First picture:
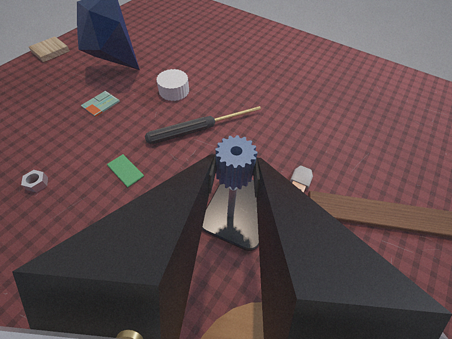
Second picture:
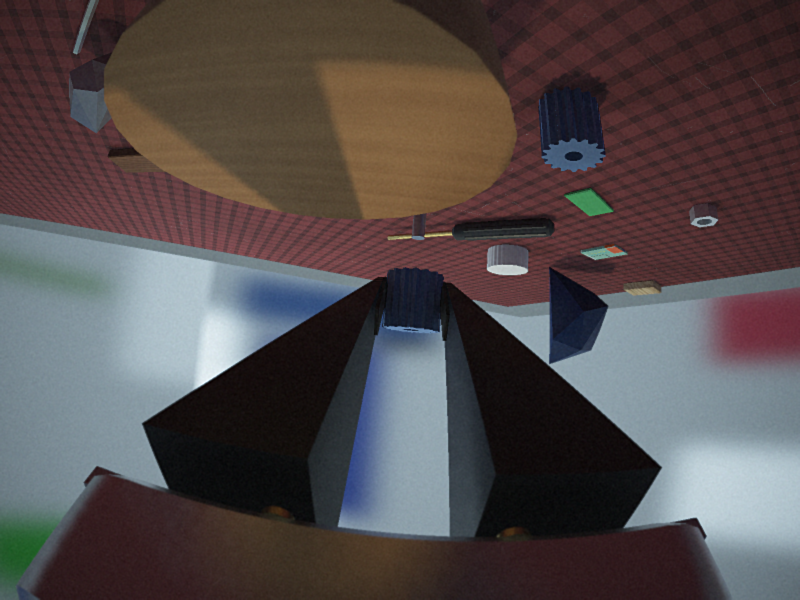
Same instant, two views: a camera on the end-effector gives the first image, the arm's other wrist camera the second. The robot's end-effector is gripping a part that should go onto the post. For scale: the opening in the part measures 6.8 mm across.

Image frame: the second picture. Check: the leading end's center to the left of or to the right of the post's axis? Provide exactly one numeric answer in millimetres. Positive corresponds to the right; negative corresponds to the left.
0
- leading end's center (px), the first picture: (234, 174)
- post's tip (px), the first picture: (233, 186)
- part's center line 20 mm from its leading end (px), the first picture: (236, 154)
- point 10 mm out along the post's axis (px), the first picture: (234, 178)
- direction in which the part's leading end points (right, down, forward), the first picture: [-0.03, 0.58, 0.82]
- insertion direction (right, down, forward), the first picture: [-0.03, 0.58, 0.82]
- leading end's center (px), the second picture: (415, 274)
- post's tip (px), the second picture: (418, 237)
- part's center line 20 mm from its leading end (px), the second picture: (411, 322)
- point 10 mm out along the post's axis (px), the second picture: (416, 260)
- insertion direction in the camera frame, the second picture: [0.09, -0.98, 0.16]
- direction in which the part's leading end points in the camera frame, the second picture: [0.09, -0.98, 0.16]
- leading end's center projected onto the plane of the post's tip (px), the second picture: (418, 237)
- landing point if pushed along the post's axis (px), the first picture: (232, 187)
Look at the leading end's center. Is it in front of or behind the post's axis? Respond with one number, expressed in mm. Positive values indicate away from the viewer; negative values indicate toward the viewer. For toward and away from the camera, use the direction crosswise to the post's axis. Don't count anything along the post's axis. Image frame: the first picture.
0
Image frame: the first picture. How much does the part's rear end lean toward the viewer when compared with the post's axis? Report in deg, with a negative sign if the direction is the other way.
0
